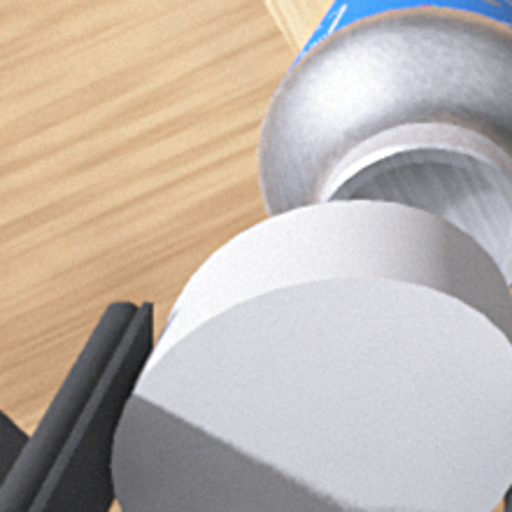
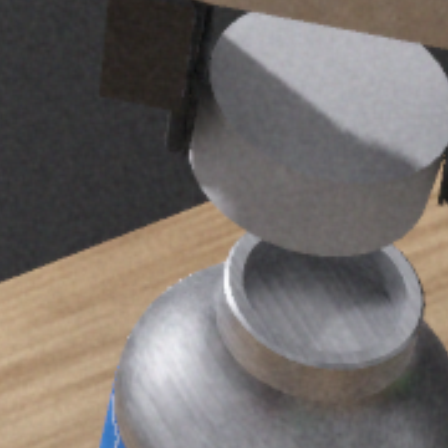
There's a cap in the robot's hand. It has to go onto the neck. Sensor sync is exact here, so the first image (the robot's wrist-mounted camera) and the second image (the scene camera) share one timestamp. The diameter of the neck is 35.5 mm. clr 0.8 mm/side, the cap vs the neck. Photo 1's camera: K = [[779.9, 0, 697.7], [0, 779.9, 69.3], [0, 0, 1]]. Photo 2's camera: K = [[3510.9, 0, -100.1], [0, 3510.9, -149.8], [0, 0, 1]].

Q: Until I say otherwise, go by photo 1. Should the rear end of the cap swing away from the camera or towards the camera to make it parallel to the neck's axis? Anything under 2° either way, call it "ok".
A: ok

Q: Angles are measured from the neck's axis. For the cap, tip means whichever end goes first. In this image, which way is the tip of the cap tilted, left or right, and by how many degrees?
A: Left, 2.6 degrees

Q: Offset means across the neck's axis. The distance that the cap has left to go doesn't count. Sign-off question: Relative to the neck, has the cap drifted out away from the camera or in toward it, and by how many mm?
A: In toward the camera, 0.7 mm

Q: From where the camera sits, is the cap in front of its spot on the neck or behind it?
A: in front
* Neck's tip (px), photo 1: (426, 241)
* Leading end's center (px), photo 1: (352, 345)
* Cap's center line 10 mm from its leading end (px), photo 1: (346, 396)
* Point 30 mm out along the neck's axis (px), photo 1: (417, 354)
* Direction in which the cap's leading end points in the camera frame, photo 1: [-0.32, -0.29, 0.90]
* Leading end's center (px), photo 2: (308, 164)
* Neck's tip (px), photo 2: (325, 287)
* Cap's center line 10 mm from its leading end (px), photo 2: (322, 123)
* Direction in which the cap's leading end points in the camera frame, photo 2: [-0.15, 0.73, 0.66]
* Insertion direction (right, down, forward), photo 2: [-0.10, 0.73, 0.67]
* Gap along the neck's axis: 29.1 mm
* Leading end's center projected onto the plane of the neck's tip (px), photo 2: (279, 275)
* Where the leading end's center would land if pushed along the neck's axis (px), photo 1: (374, 234)
